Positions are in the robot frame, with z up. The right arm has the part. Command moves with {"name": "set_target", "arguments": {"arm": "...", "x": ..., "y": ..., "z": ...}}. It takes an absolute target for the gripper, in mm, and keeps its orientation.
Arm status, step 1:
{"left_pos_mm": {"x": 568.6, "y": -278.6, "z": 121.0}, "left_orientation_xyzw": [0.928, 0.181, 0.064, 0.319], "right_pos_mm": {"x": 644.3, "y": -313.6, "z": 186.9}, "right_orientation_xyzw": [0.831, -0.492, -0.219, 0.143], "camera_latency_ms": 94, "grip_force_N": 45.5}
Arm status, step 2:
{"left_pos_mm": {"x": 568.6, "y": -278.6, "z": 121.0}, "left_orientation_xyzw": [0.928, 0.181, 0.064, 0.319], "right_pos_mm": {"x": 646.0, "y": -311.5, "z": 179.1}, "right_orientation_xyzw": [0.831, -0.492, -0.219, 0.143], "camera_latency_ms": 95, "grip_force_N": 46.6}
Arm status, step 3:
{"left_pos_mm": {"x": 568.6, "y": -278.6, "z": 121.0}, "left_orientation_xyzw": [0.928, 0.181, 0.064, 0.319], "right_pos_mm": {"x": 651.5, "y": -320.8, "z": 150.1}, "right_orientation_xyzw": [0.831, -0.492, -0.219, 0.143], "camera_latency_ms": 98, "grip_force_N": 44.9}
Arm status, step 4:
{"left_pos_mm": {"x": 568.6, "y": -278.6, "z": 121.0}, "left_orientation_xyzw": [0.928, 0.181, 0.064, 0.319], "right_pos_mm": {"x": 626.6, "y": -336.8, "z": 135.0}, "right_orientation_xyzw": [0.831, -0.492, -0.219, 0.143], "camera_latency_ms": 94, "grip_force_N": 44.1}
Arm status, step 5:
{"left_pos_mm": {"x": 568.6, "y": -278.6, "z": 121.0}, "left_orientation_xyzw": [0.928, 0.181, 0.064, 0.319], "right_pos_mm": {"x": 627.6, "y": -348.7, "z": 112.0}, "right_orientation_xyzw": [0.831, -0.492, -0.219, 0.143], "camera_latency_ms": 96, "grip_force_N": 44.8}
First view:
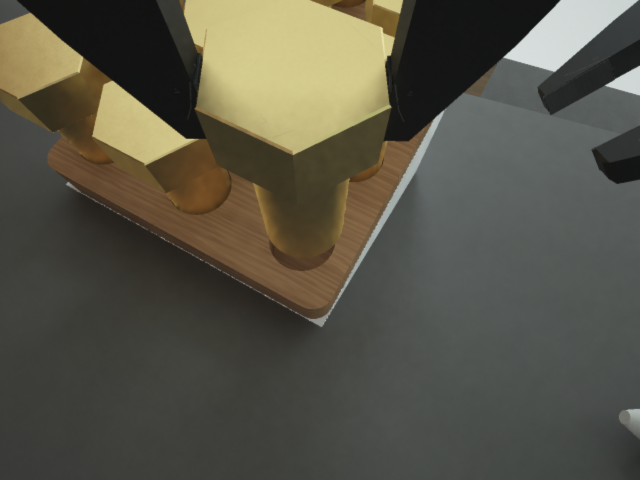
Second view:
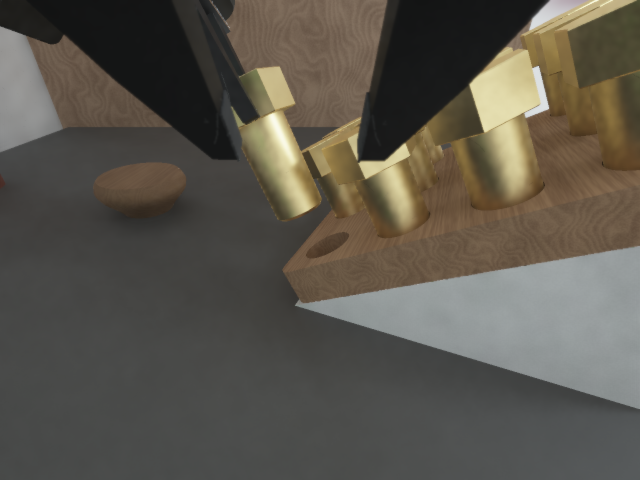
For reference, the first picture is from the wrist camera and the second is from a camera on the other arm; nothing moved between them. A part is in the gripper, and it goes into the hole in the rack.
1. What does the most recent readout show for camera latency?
96 ms
